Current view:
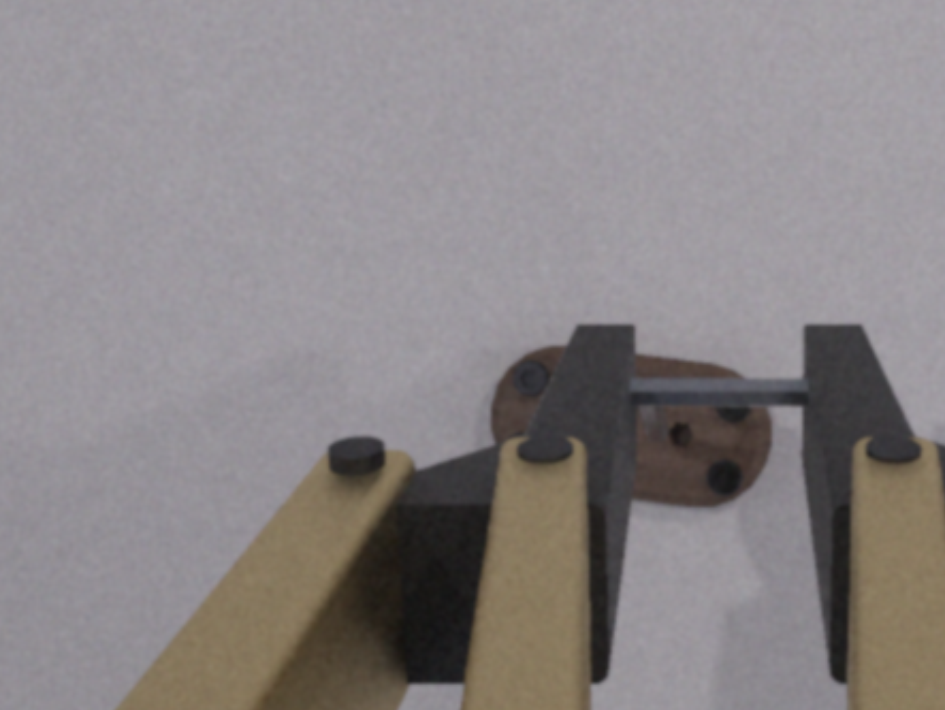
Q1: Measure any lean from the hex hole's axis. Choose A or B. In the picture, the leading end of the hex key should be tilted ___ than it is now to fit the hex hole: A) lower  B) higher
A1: B
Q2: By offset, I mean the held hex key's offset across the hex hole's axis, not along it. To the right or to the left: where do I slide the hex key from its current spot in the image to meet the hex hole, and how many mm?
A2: To the right, 2 mm
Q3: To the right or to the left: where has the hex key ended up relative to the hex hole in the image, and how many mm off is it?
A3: To the left, 2 mm
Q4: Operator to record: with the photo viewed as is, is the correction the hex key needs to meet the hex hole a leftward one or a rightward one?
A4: Rightward
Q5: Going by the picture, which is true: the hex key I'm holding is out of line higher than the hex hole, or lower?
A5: higher
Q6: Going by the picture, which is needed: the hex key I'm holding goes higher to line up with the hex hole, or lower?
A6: lower
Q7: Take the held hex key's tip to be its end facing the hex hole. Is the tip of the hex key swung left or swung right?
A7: It's swung left.
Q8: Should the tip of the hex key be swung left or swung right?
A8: It should be swung right.
